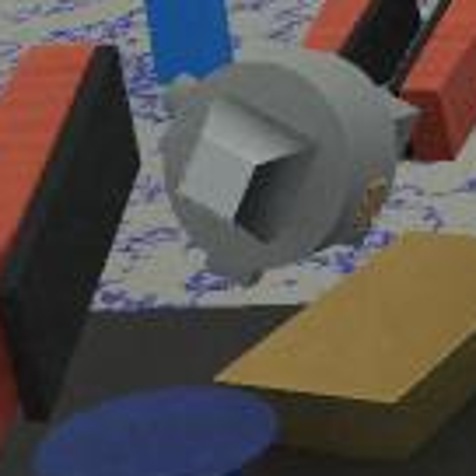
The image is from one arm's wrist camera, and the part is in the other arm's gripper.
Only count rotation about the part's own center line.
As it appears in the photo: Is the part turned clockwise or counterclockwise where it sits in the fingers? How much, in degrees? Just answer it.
Clockwise, 26.7 degrees

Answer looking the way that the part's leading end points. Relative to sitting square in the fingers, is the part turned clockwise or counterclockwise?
Counterclockwise

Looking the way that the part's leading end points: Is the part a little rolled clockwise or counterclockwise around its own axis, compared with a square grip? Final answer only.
Counterclockwise
